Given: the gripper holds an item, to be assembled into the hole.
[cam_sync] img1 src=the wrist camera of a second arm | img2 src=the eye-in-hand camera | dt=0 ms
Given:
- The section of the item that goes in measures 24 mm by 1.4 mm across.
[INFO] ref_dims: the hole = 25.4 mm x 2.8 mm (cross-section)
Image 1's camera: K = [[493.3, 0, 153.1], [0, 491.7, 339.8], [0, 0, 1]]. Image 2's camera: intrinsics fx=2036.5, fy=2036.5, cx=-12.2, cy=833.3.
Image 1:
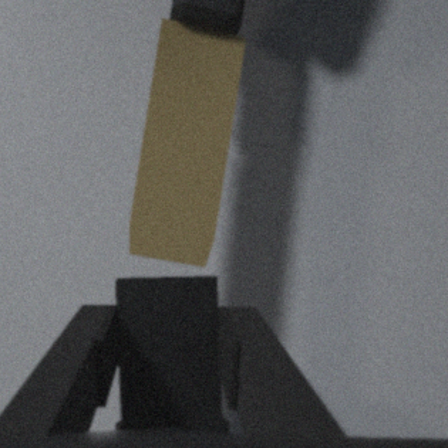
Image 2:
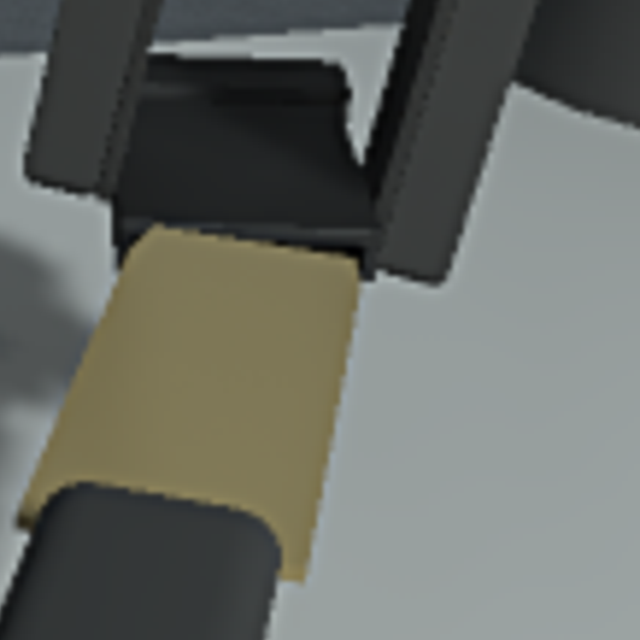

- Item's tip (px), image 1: [167, 260]
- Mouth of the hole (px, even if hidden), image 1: [165, 277]
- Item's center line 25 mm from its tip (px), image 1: [181, 172]
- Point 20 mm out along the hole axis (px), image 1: [163, 206]
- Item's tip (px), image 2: [252, 245]
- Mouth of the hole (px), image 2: [247, 253]
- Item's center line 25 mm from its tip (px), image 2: [222, 342]
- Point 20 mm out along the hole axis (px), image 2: [263, 331]
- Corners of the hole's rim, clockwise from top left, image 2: [131, 235], [367, 245], [363, 270], [129, 260]
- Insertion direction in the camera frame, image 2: [0.02, -0.62, 0.79]
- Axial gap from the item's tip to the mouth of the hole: 4.4 mm
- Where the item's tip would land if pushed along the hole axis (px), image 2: [249, 229]
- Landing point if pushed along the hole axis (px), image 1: [168, 276]
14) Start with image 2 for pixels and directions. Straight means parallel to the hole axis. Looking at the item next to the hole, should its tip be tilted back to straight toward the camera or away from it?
Its tip should be tilted back toward the camera.
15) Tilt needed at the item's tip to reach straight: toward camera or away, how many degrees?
Toward, 3°
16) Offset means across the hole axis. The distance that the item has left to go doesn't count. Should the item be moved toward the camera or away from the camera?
away from the camera
